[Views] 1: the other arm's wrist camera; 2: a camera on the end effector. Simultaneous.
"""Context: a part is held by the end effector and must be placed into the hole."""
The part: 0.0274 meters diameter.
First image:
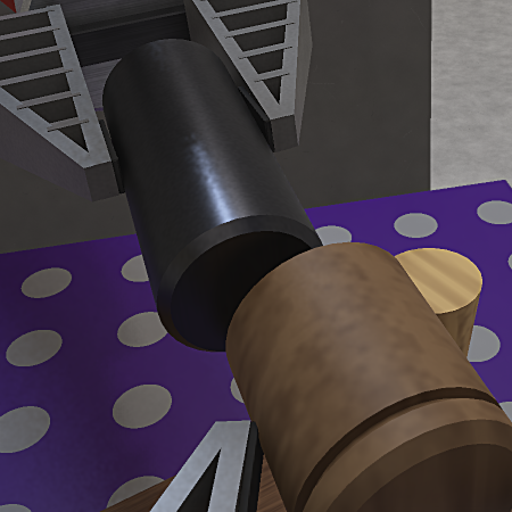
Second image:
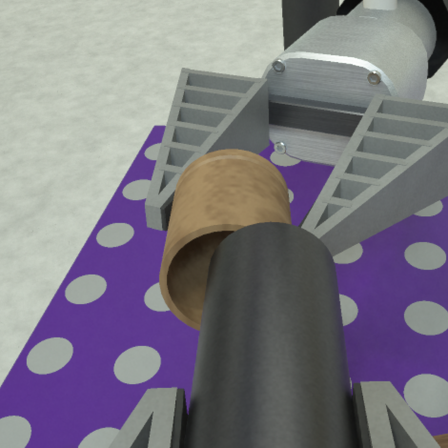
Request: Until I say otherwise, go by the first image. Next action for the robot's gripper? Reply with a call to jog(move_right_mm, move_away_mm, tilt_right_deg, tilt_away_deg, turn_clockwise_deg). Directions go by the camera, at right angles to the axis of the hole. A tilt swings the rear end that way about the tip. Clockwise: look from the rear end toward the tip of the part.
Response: jog(8.1, 8.6, -2, -1, 0)
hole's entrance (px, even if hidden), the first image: (321, 321)
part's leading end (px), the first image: (248, 293)
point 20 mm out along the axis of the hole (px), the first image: (280, 245)
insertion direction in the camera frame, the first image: [0.43, 0.48, -0.77]
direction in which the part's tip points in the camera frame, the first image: [0.40, 0.48, -0.78]
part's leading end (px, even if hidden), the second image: (272, 271)
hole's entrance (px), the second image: (228, 282)
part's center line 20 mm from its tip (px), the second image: (271, 336)
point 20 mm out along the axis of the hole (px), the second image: (225, 345)
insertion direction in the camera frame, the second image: [-0.01, -0.40, 0.92]
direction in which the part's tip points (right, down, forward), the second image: [0.02, -0.41, 0.91]
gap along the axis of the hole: 4.7 mm
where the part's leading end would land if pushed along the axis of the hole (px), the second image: (271, 257)
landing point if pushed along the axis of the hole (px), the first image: (257, 313)
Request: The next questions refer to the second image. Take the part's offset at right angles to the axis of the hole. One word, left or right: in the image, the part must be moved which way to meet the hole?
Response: left
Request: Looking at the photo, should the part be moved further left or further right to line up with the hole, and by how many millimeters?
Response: Further left, 9.7 mm
